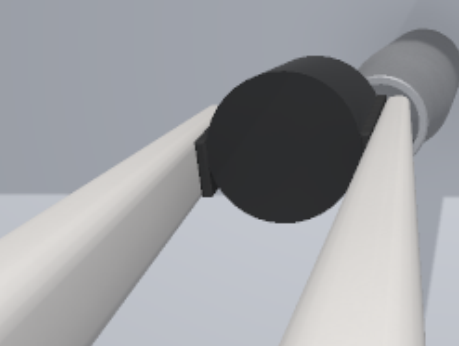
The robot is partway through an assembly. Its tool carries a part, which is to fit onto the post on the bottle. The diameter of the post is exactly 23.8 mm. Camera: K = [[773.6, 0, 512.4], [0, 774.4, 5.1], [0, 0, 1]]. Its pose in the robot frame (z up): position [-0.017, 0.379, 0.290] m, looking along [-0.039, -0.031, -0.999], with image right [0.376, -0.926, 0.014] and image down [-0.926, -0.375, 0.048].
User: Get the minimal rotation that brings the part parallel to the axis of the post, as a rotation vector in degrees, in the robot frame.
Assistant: [0, 0, 0]
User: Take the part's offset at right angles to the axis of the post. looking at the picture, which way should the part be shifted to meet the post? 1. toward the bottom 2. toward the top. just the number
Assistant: 1
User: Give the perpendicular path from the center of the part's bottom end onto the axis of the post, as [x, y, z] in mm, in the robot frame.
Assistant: [-0.9, -11.4, 0.0]
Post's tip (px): (380, 122)
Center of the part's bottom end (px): (317, 120)
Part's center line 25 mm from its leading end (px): (284, 146)
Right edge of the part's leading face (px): (382, 120)
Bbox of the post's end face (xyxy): [334, 77, 426, 167]
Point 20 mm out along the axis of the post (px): (366, 140)
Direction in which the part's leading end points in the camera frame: [-0.01, -0.05, 1.00]
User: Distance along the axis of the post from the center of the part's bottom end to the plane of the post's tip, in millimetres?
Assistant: Can't tell exactly when looking along the axis: probably 10 to 31 mm. A look from the side would help.
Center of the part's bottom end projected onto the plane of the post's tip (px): (339, 102)
